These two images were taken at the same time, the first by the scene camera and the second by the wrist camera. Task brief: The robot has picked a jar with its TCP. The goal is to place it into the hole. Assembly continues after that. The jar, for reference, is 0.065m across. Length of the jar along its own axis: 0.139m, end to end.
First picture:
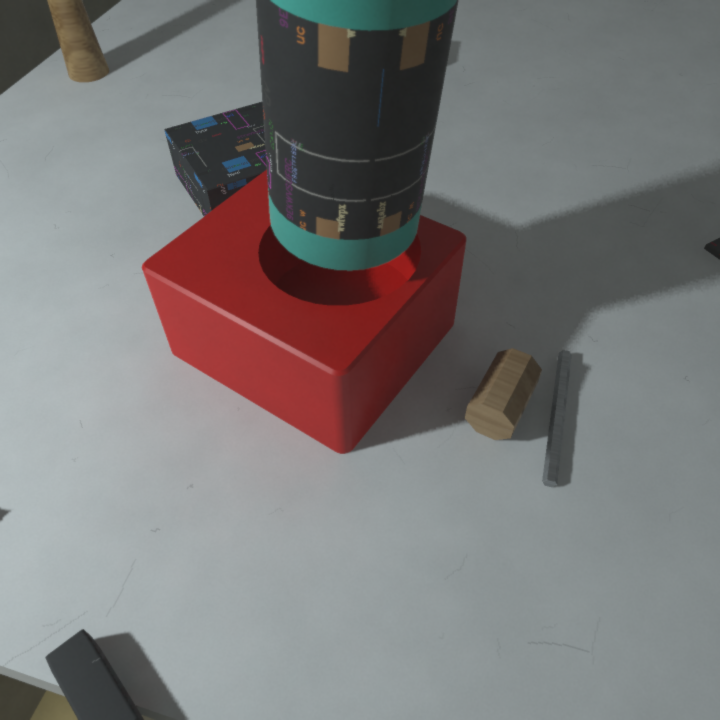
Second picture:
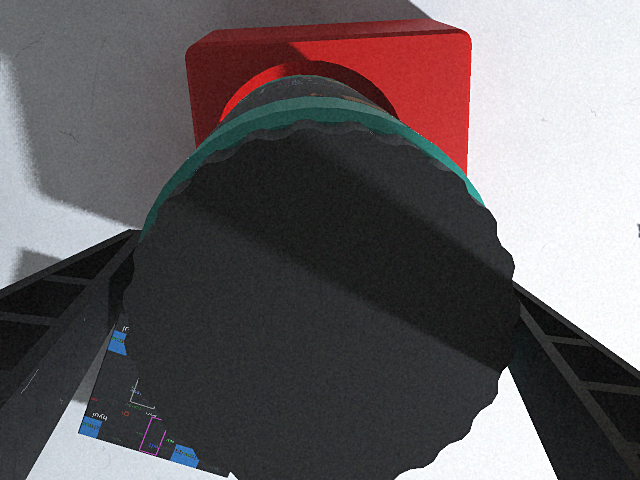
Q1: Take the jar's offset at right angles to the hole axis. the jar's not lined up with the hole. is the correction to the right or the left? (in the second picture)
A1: to the right

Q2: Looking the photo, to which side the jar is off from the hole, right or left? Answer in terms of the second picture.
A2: Left

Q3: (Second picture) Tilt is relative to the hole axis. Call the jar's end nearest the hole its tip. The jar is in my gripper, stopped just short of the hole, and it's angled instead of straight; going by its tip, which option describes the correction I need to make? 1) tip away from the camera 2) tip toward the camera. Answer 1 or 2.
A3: 2

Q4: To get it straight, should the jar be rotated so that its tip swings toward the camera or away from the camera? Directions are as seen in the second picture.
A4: Toward the camera

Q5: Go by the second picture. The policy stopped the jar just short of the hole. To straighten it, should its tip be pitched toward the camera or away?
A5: Its tip should be pitched toward the camera.

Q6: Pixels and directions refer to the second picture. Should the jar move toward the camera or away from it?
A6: away
